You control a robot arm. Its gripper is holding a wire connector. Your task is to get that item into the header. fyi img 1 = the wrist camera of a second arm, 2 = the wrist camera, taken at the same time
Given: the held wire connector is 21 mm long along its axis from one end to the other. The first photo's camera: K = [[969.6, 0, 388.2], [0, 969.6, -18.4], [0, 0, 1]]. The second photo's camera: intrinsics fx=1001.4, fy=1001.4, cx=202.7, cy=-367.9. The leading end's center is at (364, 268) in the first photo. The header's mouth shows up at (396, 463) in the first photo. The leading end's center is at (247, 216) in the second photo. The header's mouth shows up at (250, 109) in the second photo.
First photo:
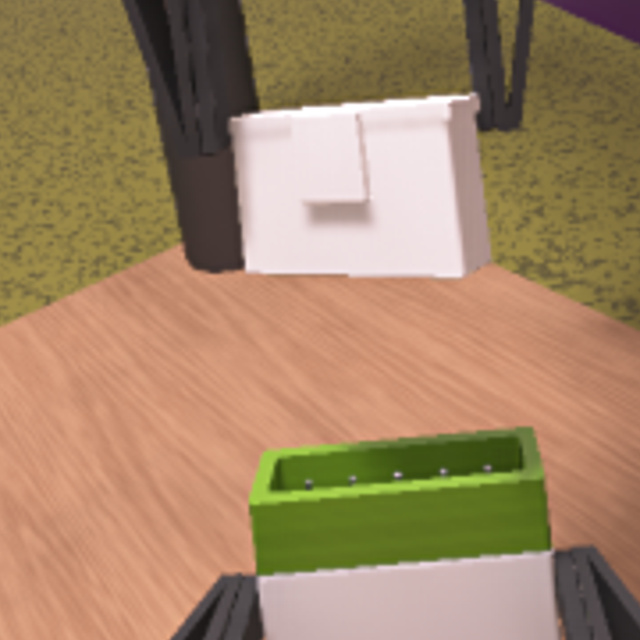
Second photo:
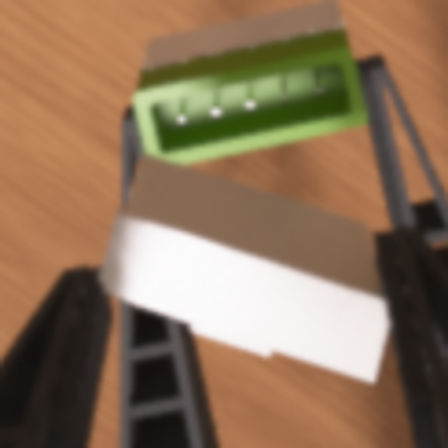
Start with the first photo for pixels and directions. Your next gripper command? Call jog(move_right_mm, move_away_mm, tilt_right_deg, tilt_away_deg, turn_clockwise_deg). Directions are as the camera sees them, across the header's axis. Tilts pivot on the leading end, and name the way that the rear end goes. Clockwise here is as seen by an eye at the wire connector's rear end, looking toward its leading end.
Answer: jog(1.4, 2.3, 0, -6, -28)
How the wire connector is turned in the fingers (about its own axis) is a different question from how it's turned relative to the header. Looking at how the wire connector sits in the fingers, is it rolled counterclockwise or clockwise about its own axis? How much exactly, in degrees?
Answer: 23° clockwise
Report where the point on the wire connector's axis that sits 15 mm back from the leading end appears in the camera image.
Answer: (351, 151)
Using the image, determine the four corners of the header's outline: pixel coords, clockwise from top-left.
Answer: (276, 457), (519, 435), (526, 470), (266, 493)
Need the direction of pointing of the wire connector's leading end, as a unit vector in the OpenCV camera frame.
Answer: [0.11, 0.99, -0.07]
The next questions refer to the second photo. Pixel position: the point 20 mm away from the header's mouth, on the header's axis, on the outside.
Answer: (251, 171)
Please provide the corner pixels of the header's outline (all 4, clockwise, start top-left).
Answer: (147, 103), (341, 61), (353, 114), (159, 155)
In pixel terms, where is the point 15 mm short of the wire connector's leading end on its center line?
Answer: (244, 271)
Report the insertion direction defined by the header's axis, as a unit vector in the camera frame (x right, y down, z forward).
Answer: [0.04, 0.01, 1.00]
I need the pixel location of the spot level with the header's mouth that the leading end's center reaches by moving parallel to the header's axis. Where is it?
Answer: (246, 124)
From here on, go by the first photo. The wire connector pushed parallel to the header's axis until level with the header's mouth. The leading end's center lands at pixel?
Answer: (387, 474)
